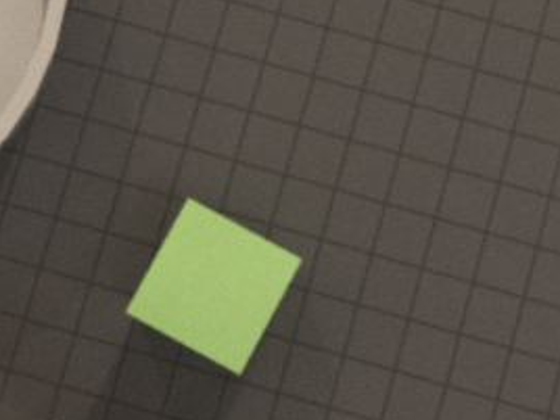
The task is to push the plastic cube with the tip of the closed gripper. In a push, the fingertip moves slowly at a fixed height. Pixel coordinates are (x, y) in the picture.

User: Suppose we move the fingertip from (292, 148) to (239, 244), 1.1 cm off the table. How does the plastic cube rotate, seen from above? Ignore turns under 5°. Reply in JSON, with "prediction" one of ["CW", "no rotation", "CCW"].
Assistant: {"prediction": "no rotation"}

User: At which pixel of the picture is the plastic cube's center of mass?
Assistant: (216, 286)

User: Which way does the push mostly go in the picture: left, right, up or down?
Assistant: down
